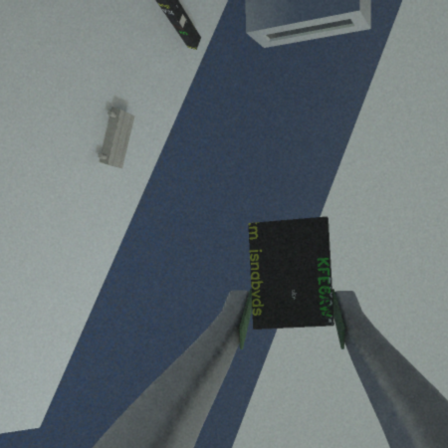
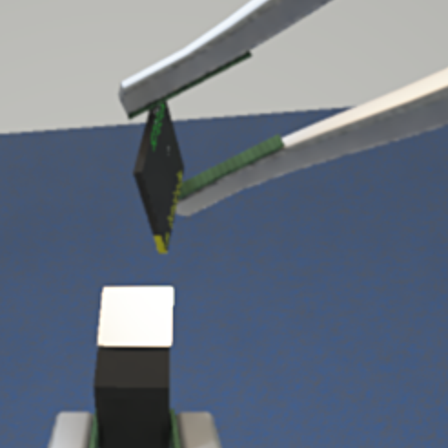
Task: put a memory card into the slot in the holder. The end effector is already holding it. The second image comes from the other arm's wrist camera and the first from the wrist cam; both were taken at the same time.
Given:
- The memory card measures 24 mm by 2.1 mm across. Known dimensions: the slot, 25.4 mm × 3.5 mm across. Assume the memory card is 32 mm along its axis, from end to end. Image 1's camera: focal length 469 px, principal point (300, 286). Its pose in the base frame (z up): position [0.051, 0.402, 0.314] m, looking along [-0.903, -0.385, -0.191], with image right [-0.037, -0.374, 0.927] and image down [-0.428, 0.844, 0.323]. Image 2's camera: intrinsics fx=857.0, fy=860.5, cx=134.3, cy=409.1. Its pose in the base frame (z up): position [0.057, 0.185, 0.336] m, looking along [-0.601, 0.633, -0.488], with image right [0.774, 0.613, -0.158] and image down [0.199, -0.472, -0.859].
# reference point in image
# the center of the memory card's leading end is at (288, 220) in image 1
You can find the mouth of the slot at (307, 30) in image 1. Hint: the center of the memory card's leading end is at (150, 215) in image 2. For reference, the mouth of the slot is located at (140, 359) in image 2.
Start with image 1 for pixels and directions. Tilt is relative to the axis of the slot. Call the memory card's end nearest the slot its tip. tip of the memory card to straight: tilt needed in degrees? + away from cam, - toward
-9°
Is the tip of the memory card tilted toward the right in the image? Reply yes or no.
no
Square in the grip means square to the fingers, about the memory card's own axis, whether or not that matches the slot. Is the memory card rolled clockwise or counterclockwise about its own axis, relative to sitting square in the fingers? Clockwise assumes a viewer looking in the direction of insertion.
Counterclockwise
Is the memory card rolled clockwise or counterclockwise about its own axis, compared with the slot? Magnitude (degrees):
Clockwise, 13 degrees
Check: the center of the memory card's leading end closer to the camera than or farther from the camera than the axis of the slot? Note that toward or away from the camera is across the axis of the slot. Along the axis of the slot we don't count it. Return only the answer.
Farther
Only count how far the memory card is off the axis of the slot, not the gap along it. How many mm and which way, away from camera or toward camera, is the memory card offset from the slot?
2.4 mm away from the camera.
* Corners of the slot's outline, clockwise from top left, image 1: (264, 35), (349, 19), (353, 25), (270, 40)
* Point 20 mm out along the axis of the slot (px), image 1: (307, 103)
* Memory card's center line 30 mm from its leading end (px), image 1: (293, 320)
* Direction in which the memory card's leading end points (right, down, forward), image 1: [-0.05, -1.00, 0.06]
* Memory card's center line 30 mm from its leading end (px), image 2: (169, 134)
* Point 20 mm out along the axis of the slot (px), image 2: (144, 287)
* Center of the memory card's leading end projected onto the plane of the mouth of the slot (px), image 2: (141, 383)
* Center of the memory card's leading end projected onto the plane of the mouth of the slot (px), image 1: (286, 34)
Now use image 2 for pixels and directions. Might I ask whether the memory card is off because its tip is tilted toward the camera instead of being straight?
No
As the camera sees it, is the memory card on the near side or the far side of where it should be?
the far side
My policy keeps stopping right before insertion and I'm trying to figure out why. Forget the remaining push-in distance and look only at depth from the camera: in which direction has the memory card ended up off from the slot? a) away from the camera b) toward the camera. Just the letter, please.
a
